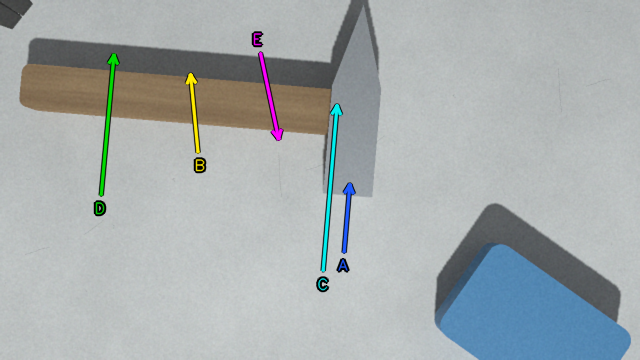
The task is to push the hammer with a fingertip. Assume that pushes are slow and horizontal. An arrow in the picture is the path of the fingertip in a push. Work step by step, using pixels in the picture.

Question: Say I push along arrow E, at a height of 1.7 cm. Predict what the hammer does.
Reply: Center of mass: (336, 118)
Path: (260, 53) to (278, 138)
Looking along the push, its line passes 3.3 cm right of the center of mass.
Pushing on the right turns it counterclockwise.
Answer: It slides, and turns counterclockwise by about 40° (seen from above).
